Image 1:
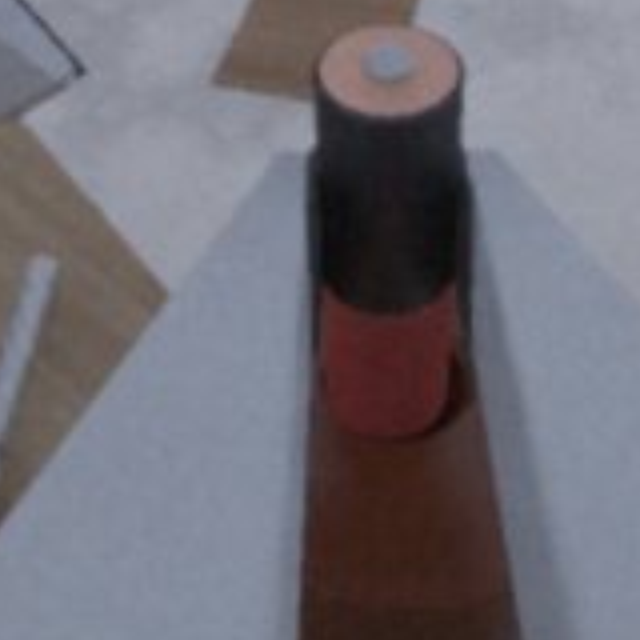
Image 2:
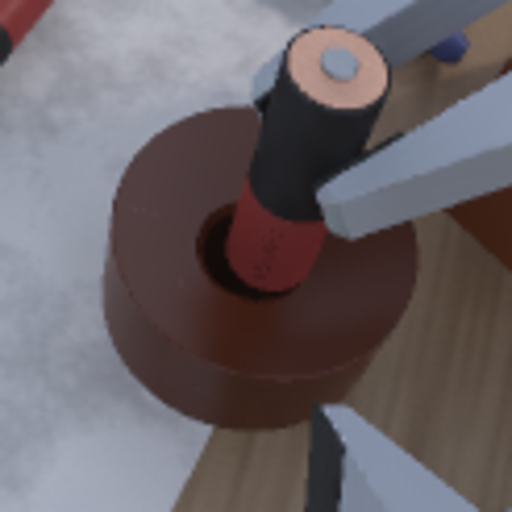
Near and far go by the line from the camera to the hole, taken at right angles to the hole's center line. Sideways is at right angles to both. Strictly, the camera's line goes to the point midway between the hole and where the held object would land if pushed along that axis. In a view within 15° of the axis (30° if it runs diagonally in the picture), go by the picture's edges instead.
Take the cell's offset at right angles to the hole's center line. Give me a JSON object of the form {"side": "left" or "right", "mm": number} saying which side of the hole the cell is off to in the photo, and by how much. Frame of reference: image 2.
{"side": "right", "mm": 2.6}

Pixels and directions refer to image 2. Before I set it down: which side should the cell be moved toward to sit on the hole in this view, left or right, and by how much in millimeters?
Left, 2.6 millimeters
